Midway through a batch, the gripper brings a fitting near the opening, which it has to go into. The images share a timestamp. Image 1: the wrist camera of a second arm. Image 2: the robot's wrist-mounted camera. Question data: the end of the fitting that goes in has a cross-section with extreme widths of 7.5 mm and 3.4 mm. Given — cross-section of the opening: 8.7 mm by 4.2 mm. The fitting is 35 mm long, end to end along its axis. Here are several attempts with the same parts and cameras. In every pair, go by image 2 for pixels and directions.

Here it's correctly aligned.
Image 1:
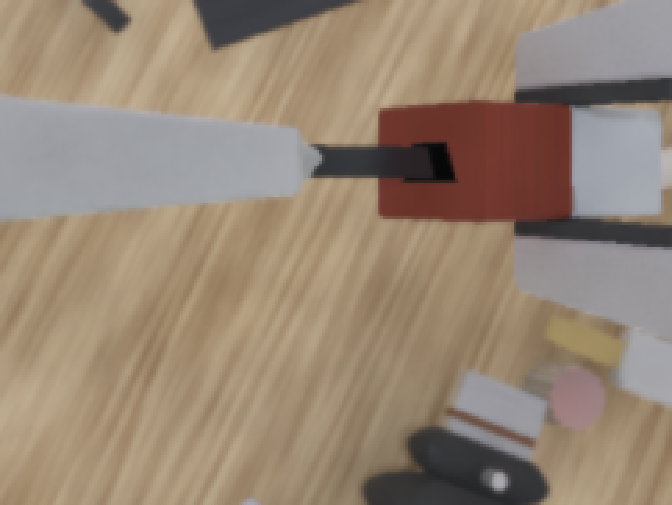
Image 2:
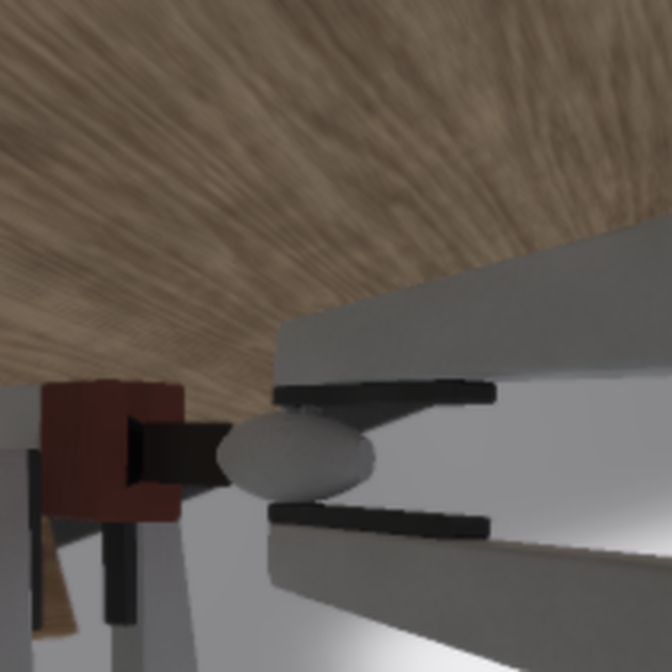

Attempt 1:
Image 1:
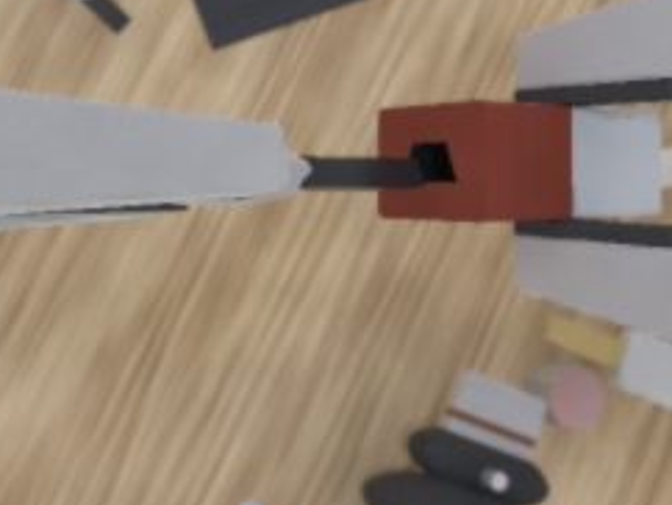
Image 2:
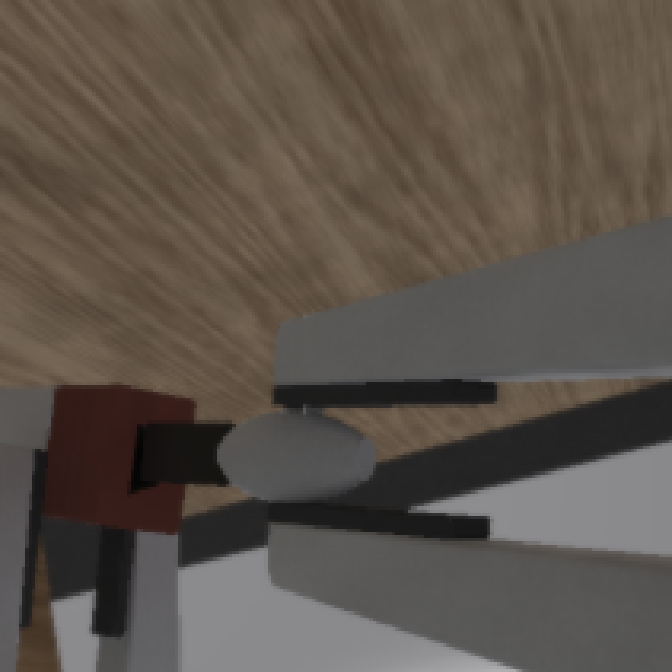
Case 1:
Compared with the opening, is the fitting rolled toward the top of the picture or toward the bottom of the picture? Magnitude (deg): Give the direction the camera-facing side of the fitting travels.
3° down
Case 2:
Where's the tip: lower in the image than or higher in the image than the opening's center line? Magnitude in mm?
1 mm higher

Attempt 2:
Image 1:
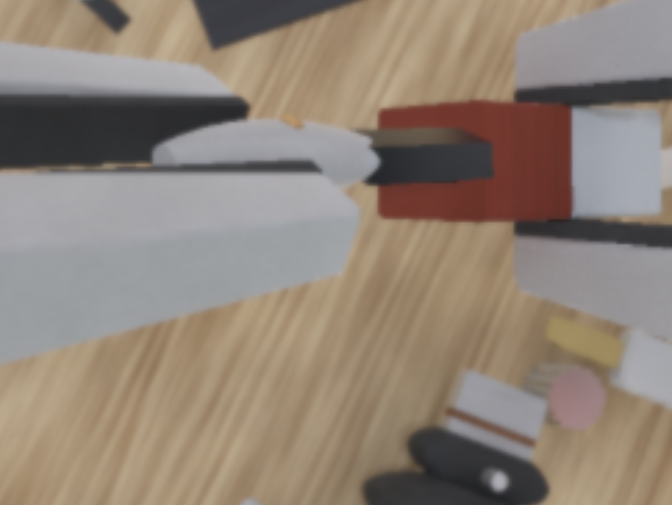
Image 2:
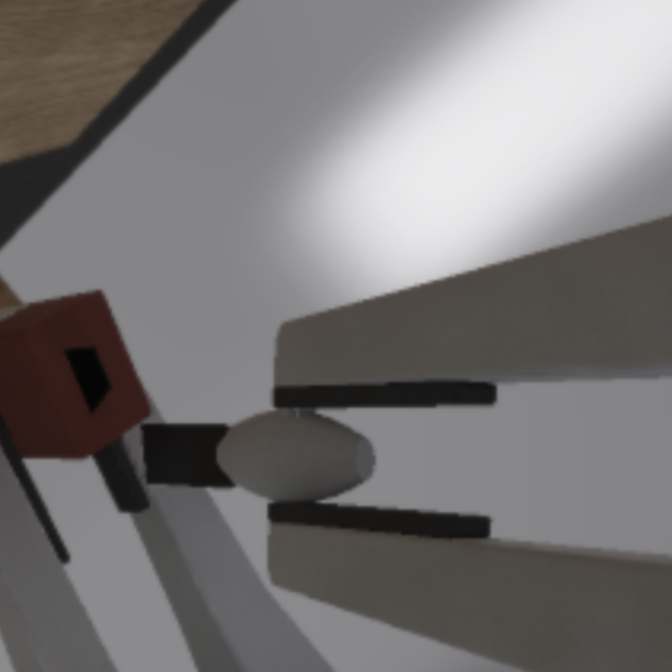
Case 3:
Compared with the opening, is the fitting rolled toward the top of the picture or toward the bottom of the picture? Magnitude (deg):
20° up
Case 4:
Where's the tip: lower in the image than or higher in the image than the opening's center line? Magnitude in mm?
10 mm lower

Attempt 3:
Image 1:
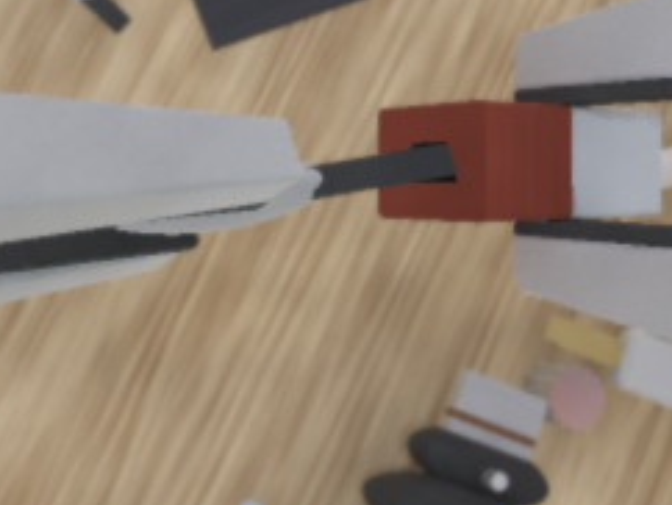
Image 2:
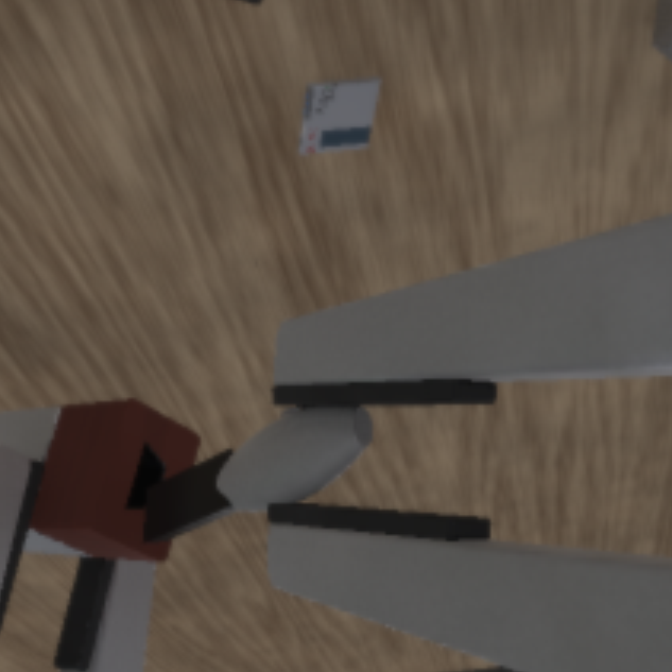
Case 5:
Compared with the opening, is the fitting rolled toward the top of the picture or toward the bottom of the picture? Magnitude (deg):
3° down
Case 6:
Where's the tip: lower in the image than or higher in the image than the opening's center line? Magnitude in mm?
5 mm lower
